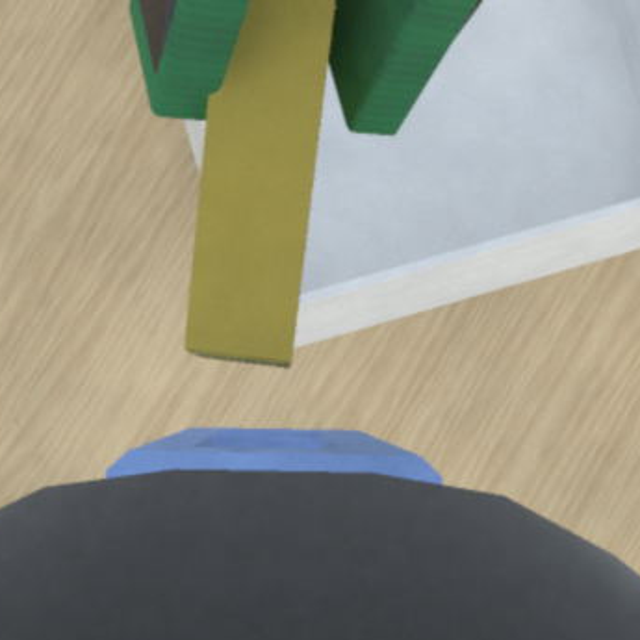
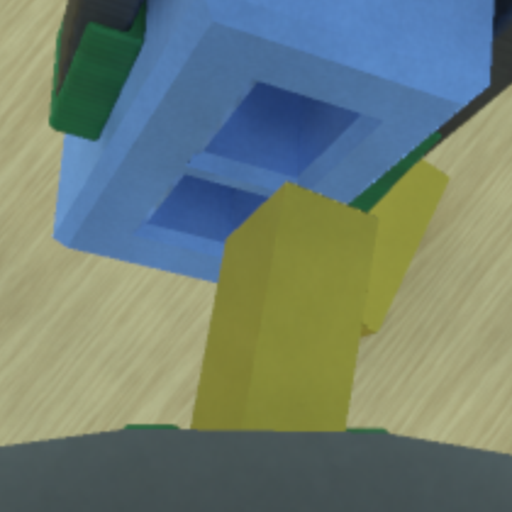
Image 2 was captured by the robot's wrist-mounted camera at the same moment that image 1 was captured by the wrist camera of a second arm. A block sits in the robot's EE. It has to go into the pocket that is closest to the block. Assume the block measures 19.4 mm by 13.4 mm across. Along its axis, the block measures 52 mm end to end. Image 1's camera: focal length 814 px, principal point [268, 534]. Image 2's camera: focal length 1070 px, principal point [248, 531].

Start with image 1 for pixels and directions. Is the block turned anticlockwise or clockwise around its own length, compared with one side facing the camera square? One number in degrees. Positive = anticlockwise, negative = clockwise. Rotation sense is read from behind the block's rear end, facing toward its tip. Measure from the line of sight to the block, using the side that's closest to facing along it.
-4
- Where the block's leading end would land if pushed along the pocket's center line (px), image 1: [241, 442]
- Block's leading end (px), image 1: [242, 360]
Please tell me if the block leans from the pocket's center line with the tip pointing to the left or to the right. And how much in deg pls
Left, 6°
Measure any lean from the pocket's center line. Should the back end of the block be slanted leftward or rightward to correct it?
It should be slanted leftward.
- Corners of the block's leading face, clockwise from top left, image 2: [230, 236], [288, 181], [375, 215], [309, 265]
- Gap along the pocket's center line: 11.0 mm
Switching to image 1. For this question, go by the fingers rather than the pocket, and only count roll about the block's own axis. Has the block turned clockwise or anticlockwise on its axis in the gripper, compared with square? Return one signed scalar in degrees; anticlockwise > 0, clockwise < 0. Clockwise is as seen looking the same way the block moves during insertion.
-24
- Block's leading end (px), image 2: [299, 226]
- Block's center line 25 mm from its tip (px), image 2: [268, 402]
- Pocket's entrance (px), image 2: [279, 144]
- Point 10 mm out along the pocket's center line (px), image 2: [273, 214]
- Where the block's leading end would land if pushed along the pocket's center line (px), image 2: [305, 150]
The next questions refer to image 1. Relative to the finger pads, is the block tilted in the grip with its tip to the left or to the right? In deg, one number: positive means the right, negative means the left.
-9
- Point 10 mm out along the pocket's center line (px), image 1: [269, 368]
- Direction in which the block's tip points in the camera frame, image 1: [-0.12, 0.98, 0.17]
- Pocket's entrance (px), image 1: [267, 442]
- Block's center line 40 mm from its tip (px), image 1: [277, 40]
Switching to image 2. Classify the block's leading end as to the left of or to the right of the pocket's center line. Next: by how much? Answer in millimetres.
Right, 3.6 mm
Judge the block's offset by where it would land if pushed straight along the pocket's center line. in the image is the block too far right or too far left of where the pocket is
too far right
